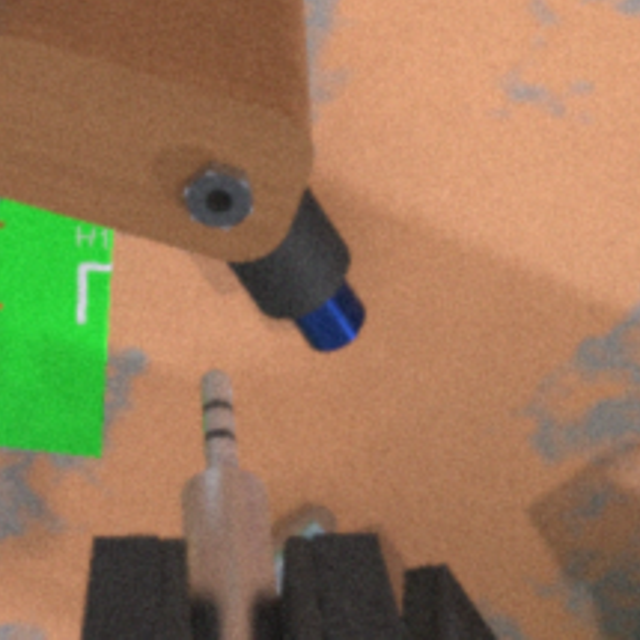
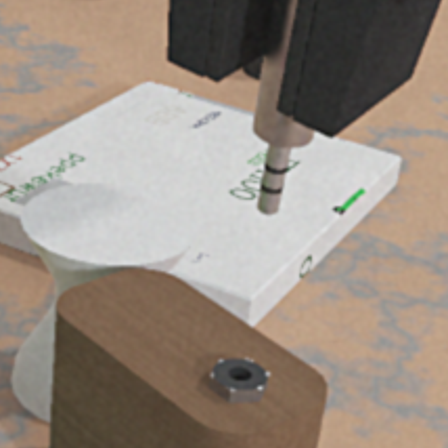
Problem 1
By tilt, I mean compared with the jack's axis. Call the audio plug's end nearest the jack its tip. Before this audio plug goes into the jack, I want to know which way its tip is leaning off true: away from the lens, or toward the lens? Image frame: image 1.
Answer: Toward the lens
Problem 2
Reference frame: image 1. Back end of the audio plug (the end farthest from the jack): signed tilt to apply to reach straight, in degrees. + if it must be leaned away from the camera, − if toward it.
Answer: -6°
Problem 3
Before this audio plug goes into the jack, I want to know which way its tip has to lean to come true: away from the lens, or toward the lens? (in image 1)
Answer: Away from the lens
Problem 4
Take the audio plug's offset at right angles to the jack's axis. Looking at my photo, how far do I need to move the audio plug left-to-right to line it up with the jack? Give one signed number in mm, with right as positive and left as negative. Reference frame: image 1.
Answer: -0.7 mm
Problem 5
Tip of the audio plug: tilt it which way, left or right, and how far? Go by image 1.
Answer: 6° to the right
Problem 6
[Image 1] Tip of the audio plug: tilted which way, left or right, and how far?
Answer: 6° to the left
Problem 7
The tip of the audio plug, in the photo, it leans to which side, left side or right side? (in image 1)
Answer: left
